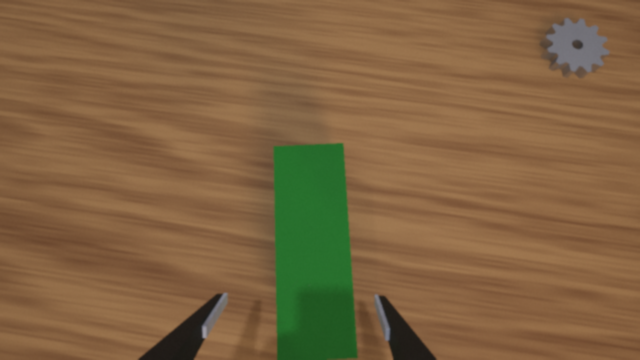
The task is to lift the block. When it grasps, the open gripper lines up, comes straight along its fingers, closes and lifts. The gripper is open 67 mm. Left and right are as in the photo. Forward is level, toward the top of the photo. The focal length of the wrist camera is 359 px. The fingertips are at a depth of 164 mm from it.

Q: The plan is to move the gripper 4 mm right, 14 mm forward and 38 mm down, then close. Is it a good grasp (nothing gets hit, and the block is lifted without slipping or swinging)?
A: No

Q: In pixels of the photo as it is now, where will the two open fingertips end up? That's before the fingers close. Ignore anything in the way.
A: [253, 266] and [370, 267]

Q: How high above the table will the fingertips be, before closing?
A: 67 mm
